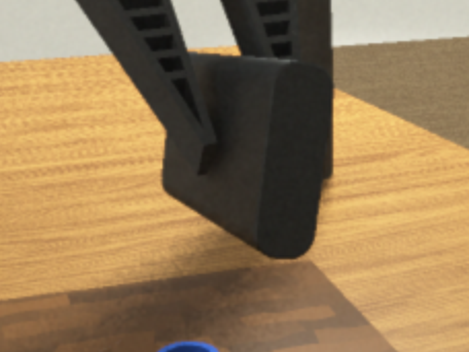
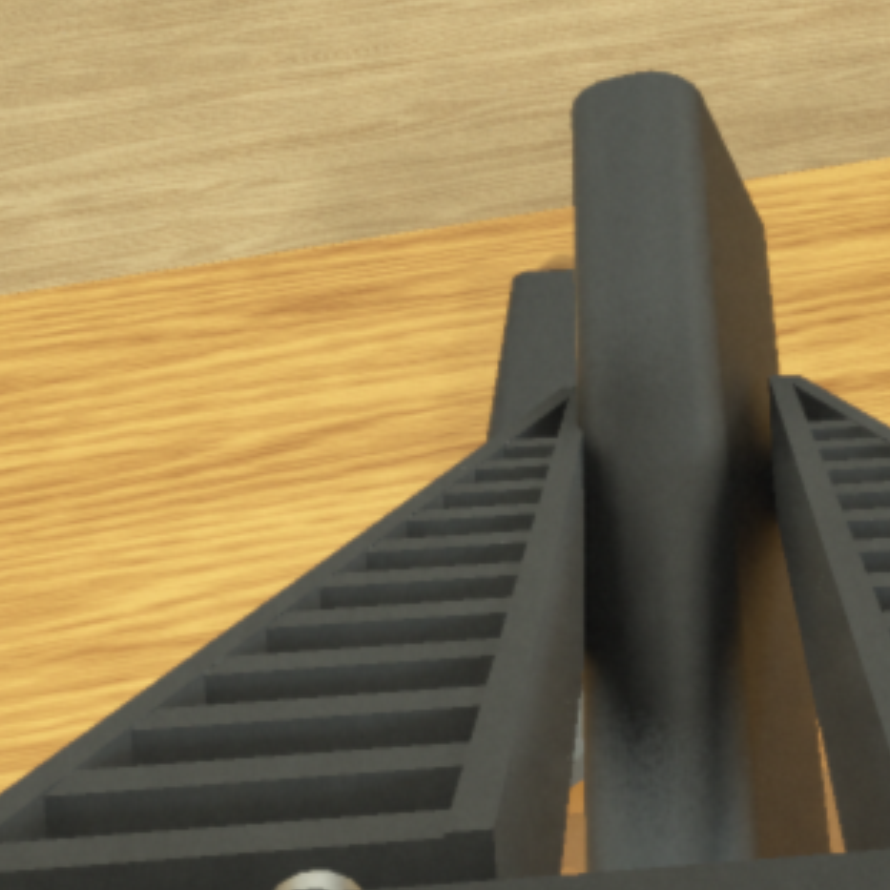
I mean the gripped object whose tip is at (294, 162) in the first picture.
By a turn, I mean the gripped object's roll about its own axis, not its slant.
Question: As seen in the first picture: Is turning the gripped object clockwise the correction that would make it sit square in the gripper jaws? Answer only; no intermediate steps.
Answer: no

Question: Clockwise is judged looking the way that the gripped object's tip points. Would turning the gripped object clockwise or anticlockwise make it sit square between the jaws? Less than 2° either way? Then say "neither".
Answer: clockwise

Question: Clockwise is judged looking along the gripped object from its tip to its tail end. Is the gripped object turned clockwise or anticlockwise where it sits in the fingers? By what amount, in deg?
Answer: clockwise, 14.9°

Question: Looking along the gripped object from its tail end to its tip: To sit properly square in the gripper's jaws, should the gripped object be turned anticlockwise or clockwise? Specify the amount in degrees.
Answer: clockwise, 14.9°
